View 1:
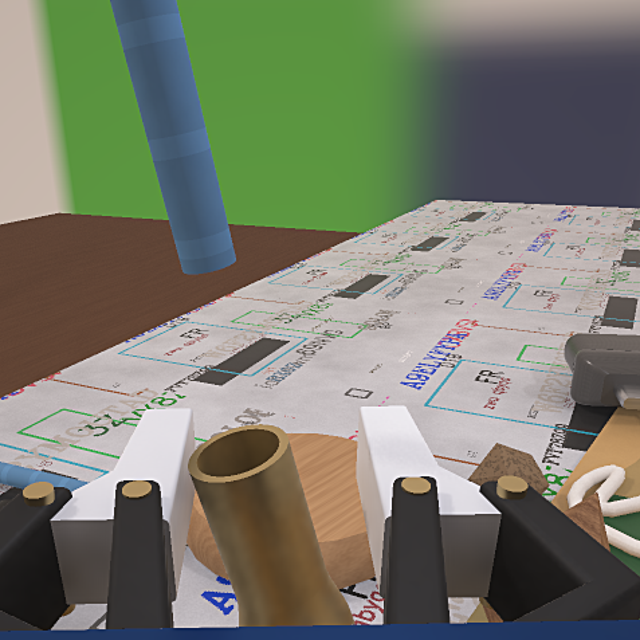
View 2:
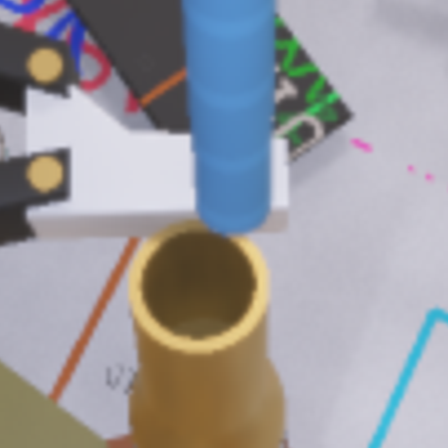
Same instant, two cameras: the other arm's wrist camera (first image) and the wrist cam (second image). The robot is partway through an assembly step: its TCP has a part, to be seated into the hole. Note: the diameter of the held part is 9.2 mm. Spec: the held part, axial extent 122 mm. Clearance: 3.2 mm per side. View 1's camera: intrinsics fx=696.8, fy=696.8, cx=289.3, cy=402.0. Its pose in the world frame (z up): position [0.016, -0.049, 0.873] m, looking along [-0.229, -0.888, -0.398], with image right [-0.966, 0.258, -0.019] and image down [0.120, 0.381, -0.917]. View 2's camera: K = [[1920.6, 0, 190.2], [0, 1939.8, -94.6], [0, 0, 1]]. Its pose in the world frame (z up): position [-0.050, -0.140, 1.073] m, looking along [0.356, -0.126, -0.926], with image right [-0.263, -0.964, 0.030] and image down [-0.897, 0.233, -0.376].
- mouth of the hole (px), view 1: (238,451)
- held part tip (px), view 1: (209,265)
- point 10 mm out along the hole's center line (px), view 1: (222,404)
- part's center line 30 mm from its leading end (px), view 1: (160,70)
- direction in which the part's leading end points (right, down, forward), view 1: [0.19, 0.88, 0.44]
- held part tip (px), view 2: (233,199)
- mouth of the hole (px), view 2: (198,284)
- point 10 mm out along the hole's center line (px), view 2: (196,251)
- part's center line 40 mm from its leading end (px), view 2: (230,40)
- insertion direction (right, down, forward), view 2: [0.03, 0.57, 0.82]
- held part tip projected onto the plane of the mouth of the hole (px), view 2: (236,313)
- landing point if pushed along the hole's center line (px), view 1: (261,433)
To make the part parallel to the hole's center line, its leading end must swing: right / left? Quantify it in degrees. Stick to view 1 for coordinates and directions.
right, 3°
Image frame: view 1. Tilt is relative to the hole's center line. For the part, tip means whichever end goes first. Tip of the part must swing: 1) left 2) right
2
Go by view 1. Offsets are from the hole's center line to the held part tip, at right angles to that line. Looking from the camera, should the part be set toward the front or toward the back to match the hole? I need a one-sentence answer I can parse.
It should be set toward the front.
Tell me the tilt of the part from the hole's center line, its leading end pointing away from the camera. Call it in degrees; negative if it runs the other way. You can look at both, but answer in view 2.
+3
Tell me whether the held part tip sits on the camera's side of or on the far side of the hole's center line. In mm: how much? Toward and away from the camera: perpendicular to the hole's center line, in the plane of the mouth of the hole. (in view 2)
camera's side, 4.4 mm
